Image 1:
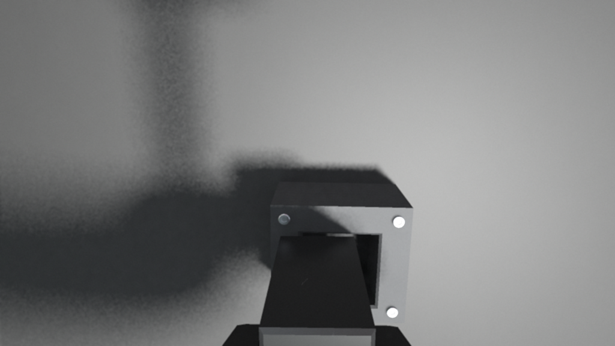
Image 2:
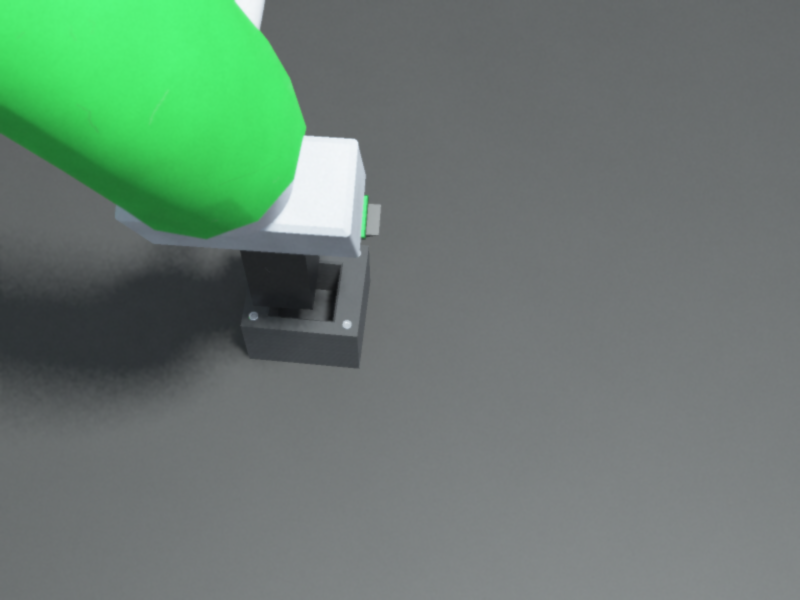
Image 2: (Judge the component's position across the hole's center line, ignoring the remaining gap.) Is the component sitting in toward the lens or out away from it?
out

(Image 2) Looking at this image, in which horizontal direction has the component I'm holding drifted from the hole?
To the left.

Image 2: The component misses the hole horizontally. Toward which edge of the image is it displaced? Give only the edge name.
left
